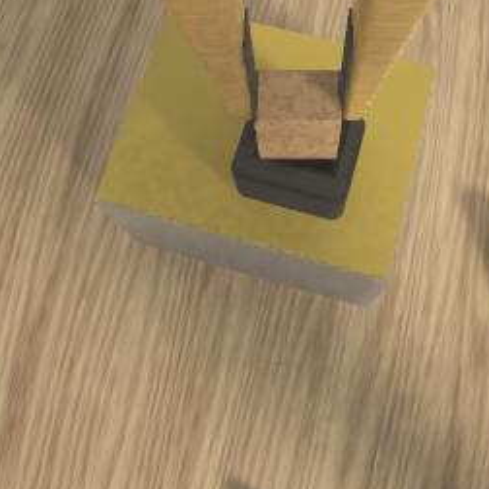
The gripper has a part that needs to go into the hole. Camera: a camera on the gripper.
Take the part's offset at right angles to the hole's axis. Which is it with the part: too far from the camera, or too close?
Too close to the camera, 1 mm.
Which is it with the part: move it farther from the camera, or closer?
Move it farther from the camera, 1 mm.
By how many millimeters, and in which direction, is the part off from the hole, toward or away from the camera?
1 mm toward the camera
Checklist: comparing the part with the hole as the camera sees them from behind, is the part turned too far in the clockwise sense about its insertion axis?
No
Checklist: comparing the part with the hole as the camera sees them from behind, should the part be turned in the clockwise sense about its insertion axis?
Yes
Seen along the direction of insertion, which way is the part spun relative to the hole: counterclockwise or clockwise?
It's spun counterclockwise.
